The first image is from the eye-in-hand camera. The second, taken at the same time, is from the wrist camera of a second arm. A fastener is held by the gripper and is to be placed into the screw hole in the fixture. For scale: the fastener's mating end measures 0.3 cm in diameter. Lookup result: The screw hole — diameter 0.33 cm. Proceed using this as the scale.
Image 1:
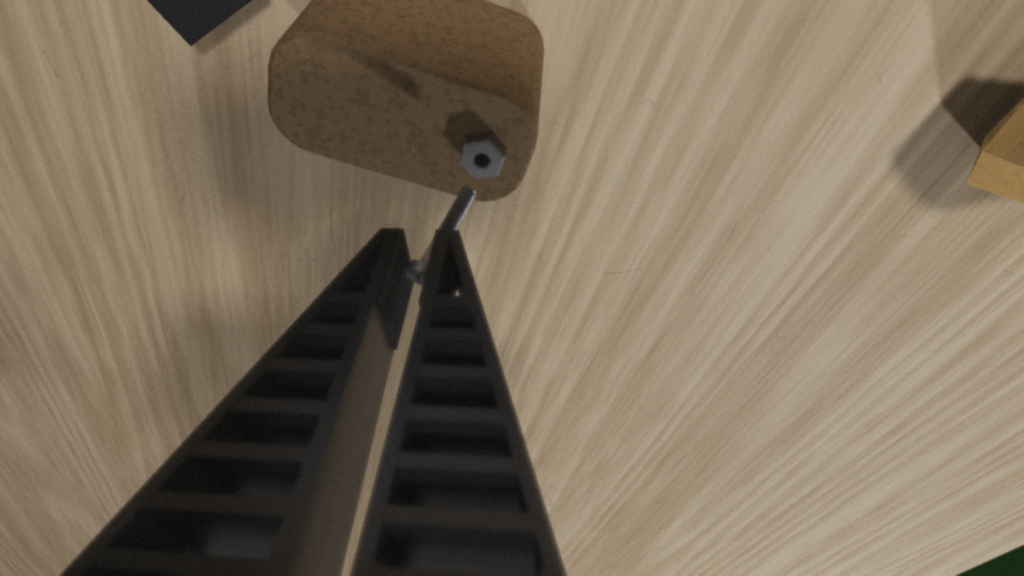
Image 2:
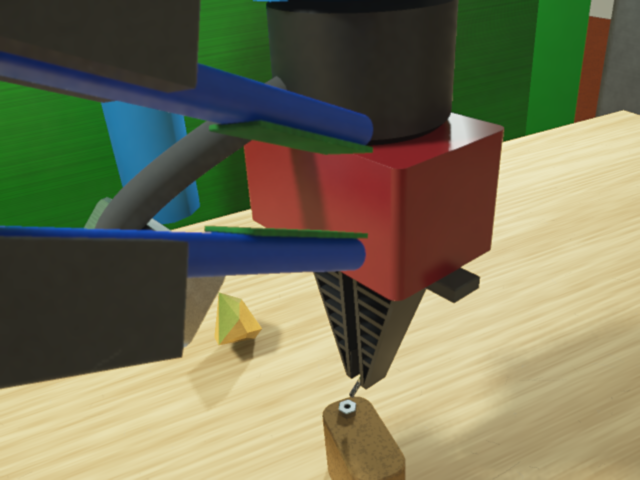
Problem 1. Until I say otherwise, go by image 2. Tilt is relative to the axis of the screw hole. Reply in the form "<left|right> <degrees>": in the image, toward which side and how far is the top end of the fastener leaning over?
right 25.2
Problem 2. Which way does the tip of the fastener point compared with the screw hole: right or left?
Left
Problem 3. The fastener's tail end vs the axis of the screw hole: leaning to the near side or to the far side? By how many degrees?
Near side, 6.0°
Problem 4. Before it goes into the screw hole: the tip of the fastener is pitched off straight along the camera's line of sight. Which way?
Away from the lens
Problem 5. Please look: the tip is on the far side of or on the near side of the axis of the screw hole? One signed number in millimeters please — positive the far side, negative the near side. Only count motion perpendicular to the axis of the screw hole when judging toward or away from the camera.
0
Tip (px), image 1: [469, 190]
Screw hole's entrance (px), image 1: [481, 161]
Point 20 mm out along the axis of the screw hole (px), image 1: [469, 224]
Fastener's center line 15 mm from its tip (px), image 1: [434, 252]
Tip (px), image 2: [351, 395]
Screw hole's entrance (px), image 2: [347, 406]
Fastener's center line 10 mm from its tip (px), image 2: [359, 382]
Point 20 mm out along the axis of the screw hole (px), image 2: [345, 376]
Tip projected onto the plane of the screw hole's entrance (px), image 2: [352, 406]
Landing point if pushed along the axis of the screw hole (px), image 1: [473, 168]
